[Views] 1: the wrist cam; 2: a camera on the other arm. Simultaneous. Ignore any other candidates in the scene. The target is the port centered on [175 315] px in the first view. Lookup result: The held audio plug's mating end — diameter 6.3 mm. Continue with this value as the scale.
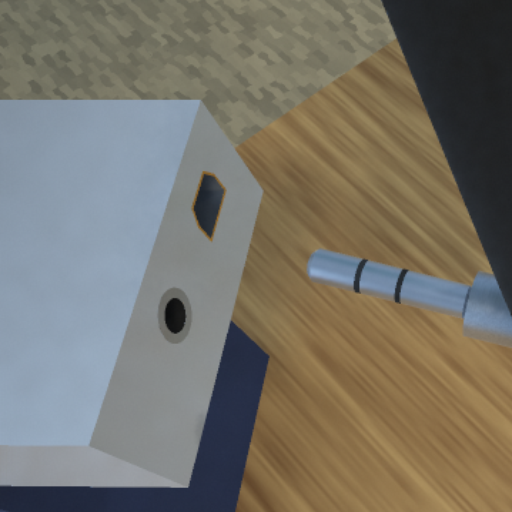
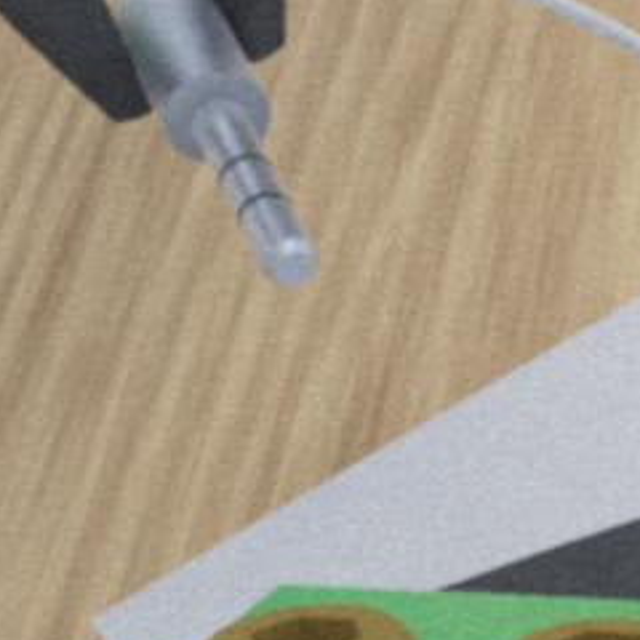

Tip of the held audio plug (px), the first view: (312, 263)
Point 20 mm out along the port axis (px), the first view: (279, 316)
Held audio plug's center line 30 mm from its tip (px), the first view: (471, 303)
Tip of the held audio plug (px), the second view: (293, 268)
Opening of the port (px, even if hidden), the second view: (500, 449)
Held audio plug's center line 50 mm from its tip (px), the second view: (173, 31)
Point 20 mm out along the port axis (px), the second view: (400, 334)
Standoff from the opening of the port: 28.2 mm
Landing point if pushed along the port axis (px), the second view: (436, 436)
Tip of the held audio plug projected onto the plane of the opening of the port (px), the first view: (159, 263)

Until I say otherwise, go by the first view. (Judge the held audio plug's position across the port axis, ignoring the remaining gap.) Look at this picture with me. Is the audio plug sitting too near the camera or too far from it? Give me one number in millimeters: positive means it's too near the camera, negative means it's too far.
+4.2 mm

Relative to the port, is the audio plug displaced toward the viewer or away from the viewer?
Toward the viewer

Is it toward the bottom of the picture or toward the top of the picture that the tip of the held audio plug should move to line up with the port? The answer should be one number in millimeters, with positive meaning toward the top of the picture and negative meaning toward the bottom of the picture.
-9.8

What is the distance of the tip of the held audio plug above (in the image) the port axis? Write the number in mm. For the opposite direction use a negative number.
9.8

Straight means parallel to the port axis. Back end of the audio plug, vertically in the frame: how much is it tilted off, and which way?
14°, down

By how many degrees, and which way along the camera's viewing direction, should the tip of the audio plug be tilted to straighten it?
2° away from the camera
